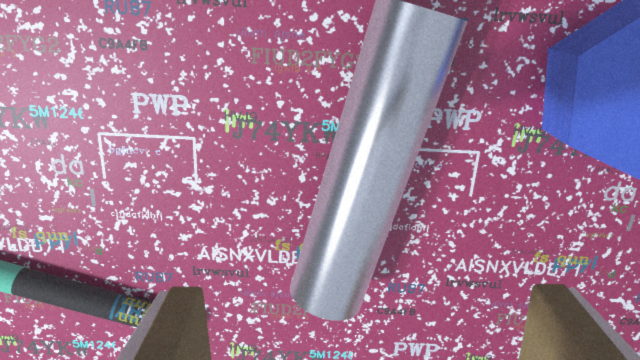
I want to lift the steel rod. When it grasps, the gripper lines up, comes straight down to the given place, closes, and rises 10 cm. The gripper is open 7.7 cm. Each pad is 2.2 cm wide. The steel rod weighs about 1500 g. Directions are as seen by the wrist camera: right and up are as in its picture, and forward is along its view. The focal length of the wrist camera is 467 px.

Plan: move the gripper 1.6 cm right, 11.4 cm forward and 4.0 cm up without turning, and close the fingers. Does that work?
No.

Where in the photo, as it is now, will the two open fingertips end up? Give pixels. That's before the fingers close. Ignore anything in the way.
(297, 172) and (454, 171)

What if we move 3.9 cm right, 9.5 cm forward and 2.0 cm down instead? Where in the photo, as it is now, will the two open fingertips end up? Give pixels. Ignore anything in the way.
(346, 306) and (519, 305)

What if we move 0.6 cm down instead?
(208, 351) and (523, 349)
